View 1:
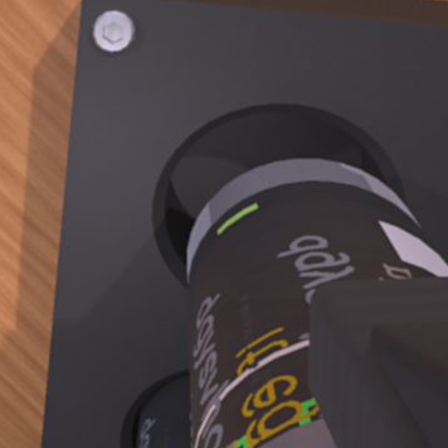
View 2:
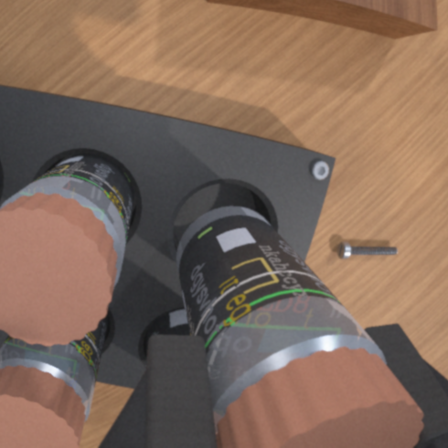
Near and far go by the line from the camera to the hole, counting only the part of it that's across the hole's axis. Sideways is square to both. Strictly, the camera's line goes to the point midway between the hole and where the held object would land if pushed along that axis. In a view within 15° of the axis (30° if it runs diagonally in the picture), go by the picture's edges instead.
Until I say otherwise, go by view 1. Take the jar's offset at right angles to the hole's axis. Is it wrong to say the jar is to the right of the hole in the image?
No

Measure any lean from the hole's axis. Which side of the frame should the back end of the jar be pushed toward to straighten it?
Left

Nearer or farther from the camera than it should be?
farther
